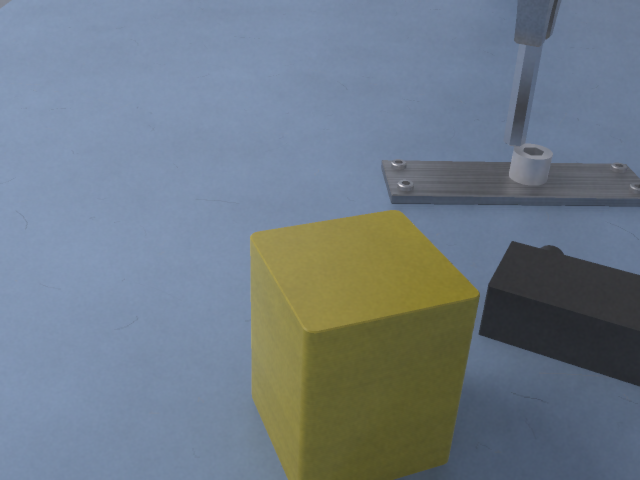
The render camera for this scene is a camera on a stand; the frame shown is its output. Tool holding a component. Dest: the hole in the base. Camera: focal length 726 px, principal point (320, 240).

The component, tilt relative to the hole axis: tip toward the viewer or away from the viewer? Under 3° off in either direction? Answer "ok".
ok

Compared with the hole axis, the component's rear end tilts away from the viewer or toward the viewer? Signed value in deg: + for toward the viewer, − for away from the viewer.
-2

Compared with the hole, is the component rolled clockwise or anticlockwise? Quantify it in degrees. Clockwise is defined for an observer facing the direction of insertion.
clockwise, 13°

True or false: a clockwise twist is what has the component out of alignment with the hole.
True

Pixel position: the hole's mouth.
(533, 151)

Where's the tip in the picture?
(514, 143)

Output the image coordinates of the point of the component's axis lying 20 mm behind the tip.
(523, 88)

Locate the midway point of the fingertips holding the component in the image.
(532, 40)

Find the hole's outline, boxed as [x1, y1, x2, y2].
[522, 147, 543, 155]

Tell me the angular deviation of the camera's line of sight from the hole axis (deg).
67°

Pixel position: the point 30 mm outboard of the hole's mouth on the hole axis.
(550, 68)

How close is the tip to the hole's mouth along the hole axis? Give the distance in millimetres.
2.2 mm

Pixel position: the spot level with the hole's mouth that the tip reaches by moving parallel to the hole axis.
(512, 149)

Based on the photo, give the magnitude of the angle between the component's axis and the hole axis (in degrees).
2°

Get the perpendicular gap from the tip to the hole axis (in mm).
7.1 mm
